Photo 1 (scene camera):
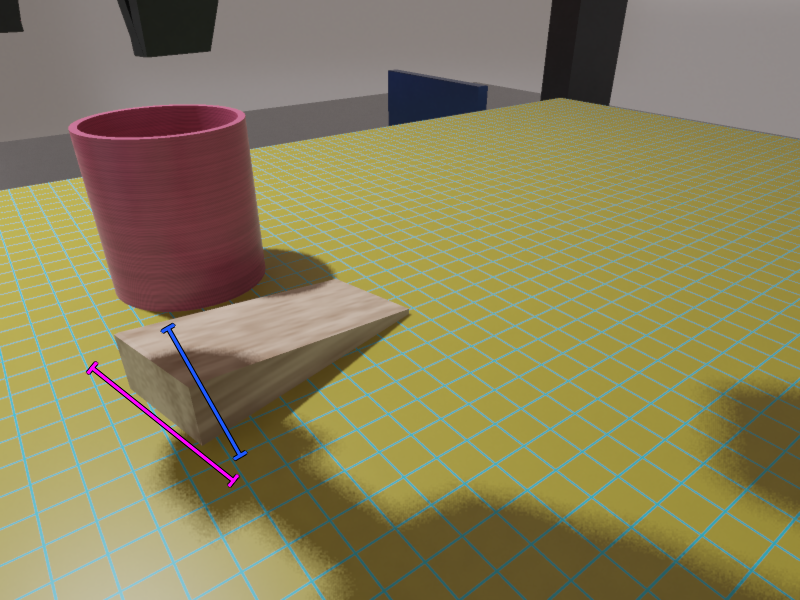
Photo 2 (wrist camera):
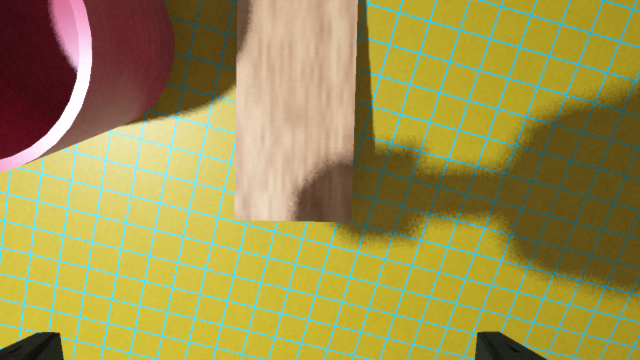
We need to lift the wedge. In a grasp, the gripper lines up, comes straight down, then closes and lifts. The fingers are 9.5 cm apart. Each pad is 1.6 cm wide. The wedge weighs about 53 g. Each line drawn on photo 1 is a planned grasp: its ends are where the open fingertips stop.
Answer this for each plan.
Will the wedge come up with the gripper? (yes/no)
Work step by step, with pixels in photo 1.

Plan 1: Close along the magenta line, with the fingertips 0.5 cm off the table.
Open fingertips: (92, 367) and (233, 480)
Way in: clear.
The fingers overlap it by 2.1 cm from their tips.
Width at the pads: 5.0 cm
Once gripped, the pads press on it head-on.
Weight: about 53 g
Center of mass: (253, 346), 4.3 cm horizontally from the middle of where it's gripped
The pads can hold that.
Answer: yes
